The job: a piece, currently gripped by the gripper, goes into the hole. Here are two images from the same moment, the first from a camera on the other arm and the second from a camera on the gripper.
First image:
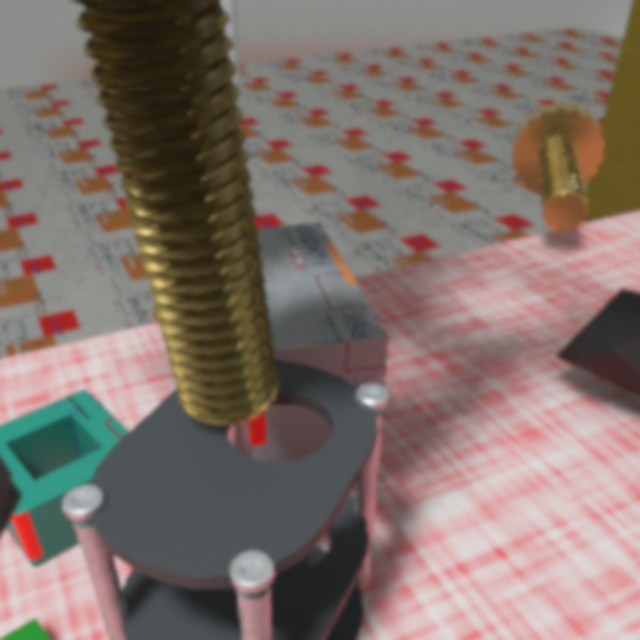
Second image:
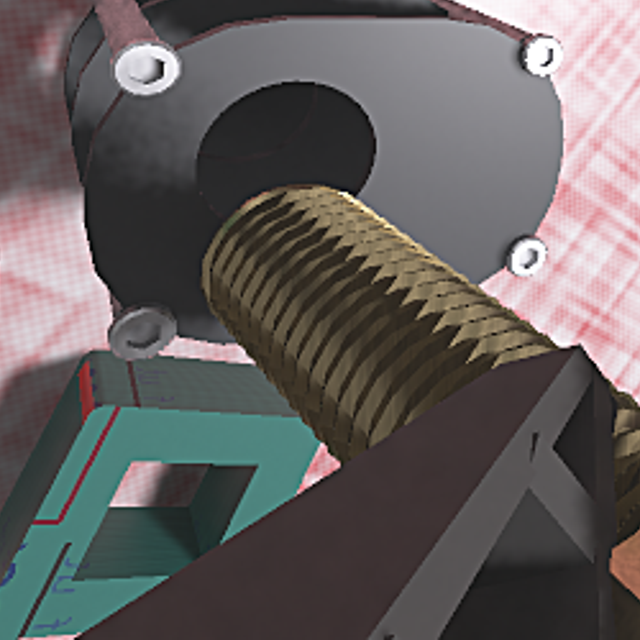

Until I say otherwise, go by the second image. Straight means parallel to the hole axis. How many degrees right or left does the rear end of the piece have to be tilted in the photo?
7.8° left.

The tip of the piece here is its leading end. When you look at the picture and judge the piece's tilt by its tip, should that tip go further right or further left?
The tip should go further right.

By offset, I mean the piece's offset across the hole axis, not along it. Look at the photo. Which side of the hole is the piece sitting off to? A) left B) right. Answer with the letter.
A

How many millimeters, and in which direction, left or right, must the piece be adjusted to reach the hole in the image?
2.7 mm, right

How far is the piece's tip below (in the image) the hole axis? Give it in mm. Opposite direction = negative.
11.3

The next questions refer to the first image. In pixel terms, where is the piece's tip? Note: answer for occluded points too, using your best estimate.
(229, 392)

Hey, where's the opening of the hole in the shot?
(279, 425)

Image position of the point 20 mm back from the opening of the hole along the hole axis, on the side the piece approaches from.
(276, 339)

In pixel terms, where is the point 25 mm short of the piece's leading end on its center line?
(208, 289)

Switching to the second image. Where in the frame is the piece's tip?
(287, 253)

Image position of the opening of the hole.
(291, 158)

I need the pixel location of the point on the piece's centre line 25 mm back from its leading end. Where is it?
(373, 332)

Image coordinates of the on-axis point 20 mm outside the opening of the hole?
(332, 209)

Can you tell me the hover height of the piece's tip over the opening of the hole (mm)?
3.7

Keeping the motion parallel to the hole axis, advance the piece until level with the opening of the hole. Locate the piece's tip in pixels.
(281, 243)

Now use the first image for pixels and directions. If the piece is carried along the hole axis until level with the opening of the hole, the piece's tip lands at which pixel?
(231, 406)
